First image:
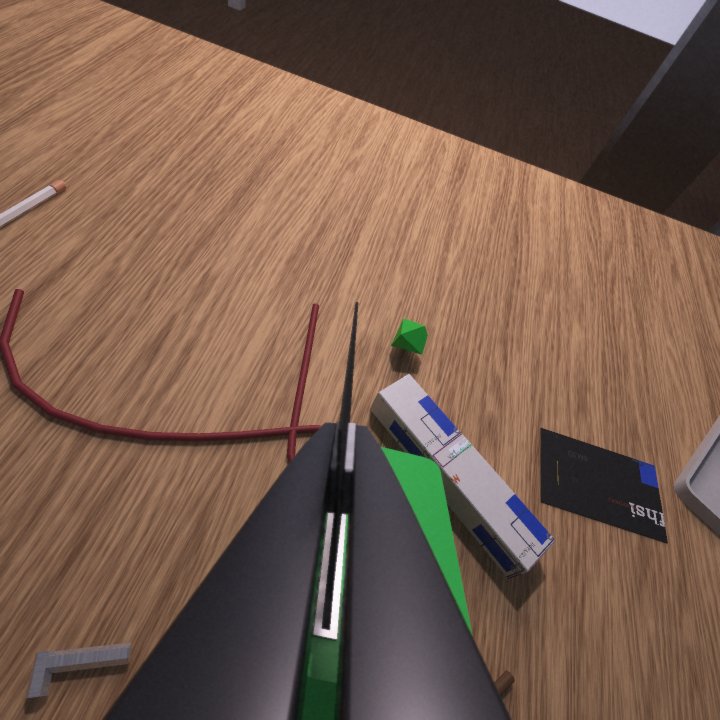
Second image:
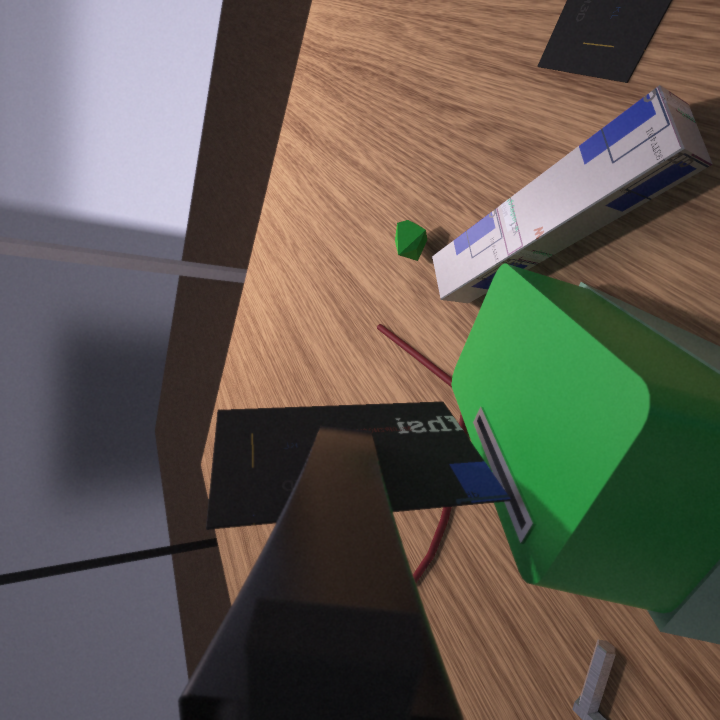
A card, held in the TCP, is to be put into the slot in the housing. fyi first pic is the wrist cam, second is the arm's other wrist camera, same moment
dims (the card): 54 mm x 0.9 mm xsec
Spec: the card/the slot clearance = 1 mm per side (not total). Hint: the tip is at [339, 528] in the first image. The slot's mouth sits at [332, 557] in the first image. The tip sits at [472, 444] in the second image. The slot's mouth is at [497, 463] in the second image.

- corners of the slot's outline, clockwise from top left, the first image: [334, 503], [341, 504], [330, 630], [321, 628]
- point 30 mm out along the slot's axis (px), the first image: [353, 499]
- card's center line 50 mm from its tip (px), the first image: [344, 443]
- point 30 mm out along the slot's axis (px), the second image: [412, 441]
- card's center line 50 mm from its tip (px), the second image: [329, 452]
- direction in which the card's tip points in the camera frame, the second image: [0.97, -0.01, 0.23]
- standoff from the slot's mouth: 7.2 mm
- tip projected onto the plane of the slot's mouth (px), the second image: [491, 448]
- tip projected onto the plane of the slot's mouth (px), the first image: [334, 541]
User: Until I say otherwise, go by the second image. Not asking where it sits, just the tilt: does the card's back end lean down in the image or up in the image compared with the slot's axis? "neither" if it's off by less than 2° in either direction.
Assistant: down
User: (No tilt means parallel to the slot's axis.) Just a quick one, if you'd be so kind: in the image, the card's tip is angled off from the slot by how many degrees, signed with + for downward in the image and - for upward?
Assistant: -16.2°
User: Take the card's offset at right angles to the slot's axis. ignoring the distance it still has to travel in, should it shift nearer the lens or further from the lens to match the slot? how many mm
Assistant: nearer the lens, 6.6 mm
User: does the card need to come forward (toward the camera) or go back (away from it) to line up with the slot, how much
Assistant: forward, 6.6 mm
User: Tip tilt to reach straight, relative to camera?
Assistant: 5.1° toward the camera.
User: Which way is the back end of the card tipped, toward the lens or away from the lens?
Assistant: Toward the lens
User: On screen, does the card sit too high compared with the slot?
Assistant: Yes
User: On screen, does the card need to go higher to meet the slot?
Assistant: No
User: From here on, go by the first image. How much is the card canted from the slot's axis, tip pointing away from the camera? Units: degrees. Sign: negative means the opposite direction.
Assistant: +14.9
